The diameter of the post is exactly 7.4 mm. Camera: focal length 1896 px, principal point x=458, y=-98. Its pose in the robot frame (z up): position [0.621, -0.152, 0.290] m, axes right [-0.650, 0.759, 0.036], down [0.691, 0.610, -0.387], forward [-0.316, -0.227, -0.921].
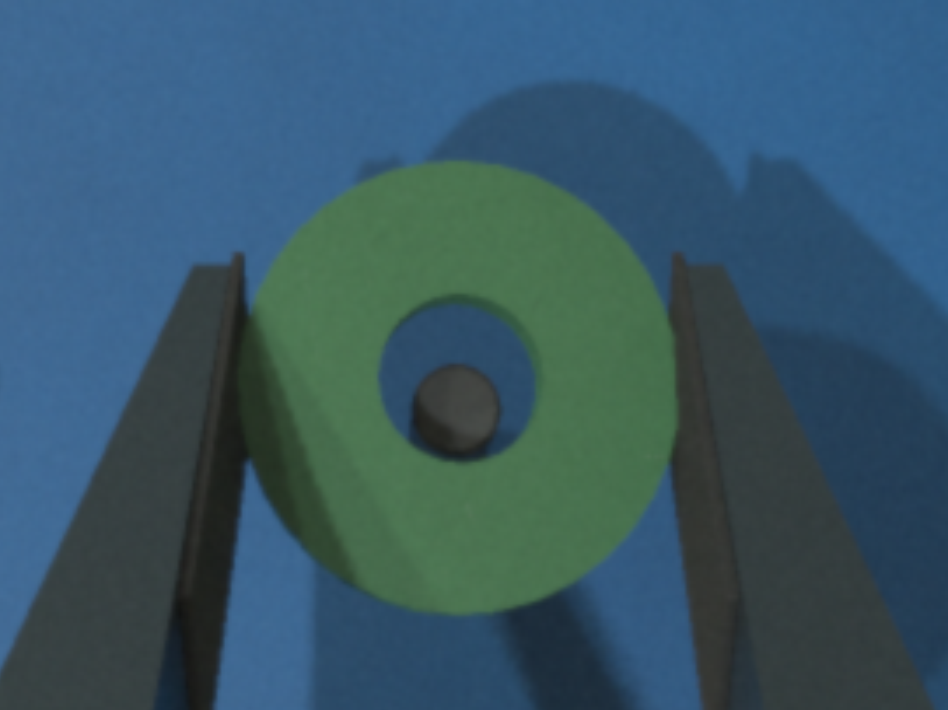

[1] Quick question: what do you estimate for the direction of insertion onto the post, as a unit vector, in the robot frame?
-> [0.00, 0.00, -1.00]
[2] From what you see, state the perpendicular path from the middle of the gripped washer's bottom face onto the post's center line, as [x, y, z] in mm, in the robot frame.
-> [1.2, 1.2, 0.0]
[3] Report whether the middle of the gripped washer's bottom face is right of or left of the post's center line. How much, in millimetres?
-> 0.1 mm left
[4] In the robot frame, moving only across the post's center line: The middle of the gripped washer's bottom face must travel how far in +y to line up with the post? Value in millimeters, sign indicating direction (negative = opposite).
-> +1.2
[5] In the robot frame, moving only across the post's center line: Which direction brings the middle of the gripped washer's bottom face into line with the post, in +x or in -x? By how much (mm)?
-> 1.2 mm +x
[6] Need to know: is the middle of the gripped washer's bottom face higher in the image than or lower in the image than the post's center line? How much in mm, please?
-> 1.6 mm higher
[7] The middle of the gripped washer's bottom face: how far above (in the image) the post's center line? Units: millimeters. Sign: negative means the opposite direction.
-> +1.6
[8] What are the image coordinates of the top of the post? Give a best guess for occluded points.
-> x=456, y=408
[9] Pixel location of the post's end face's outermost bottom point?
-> x=456, y=449
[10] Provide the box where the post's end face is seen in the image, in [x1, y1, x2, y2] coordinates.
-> [417, 368, 495, 449]
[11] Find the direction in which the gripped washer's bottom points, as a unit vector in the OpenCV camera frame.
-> [-0.10, 0.38, 0.92]
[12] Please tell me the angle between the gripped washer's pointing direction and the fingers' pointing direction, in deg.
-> 51
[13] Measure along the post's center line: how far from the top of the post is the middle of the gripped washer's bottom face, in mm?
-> Can't tell exactly from nearly end-on: probably 0 to 14 mm. A side view would settle it.
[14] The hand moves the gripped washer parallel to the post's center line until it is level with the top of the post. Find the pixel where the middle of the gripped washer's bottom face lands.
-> x=455, y=388
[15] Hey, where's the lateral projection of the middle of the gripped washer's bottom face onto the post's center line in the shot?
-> x=457, y=406
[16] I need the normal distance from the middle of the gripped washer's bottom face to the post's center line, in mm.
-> 1.7
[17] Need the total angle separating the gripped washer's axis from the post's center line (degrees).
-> 3
